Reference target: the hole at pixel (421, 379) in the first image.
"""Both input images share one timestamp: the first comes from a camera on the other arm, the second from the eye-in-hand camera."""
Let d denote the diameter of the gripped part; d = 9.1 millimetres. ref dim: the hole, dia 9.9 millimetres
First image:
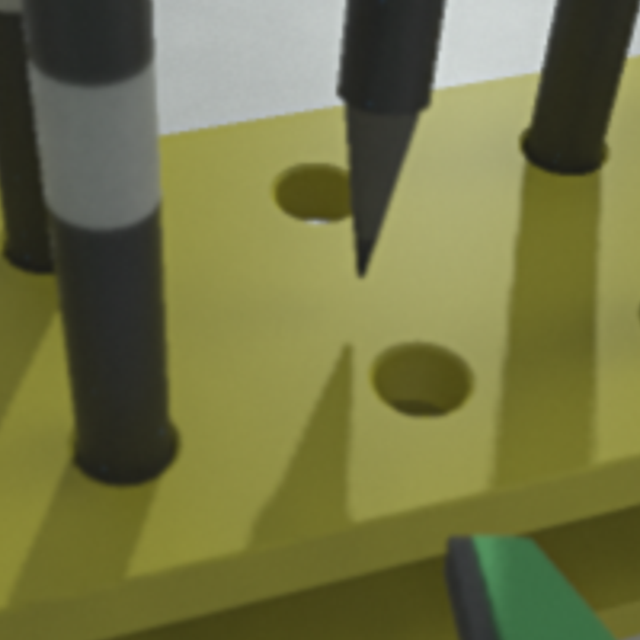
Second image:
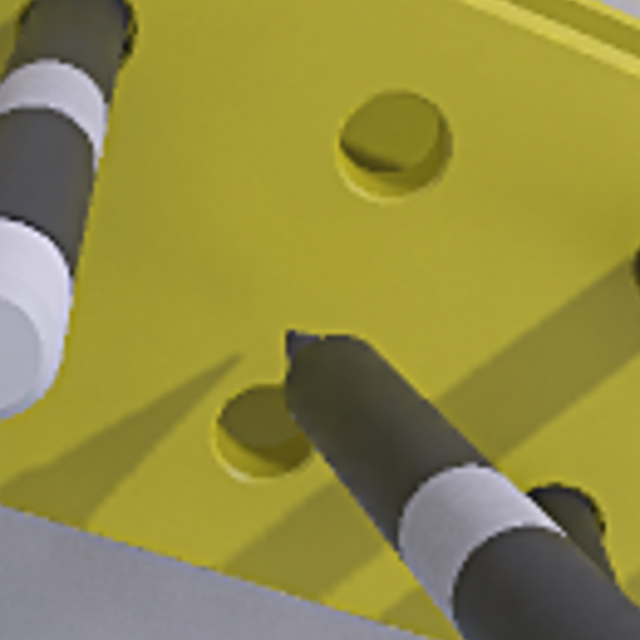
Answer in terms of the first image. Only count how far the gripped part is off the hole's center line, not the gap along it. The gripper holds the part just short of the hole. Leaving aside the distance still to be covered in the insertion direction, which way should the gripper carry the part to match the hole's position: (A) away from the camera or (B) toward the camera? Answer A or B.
B
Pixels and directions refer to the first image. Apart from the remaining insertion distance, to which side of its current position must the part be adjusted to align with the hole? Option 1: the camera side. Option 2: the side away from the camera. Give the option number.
1
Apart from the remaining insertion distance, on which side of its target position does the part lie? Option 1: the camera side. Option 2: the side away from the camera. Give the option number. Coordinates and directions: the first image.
2
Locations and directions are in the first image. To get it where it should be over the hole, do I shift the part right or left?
right
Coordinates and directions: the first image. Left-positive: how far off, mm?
7.6 mm
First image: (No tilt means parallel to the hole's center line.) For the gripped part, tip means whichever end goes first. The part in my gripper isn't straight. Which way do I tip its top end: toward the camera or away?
Toward the camera.
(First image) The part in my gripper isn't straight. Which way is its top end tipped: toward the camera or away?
Away from the camera.
